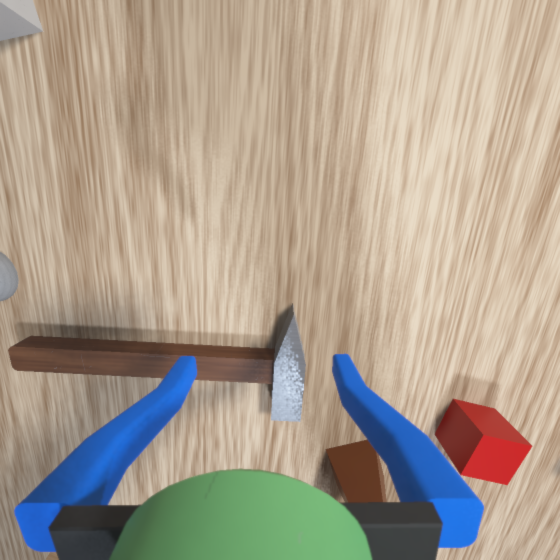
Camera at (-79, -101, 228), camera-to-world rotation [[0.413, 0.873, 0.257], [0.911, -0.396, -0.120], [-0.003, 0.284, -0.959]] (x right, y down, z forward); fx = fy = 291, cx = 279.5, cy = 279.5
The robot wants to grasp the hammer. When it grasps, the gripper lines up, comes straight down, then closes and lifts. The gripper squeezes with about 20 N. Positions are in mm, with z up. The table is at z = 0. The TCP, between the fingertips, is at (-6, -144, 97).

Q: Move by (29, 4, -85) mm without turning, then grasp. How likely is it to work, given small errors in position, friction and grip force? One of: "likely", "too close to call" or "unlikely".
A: too close to call
